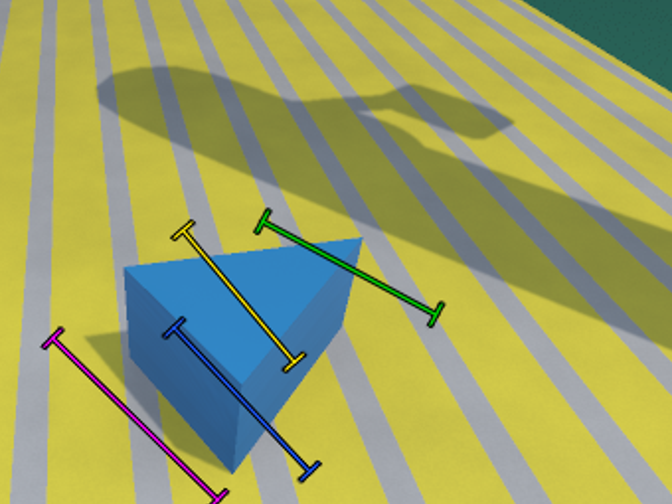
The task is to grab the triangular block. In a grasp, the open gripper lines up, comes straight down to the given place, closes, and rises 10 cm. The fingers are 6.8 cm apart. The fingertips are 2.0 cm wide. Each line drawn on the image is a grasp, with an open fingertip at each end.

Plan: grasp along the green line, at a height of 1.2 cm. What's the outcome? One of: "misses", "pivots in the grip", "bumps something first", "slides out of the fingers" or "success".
misses
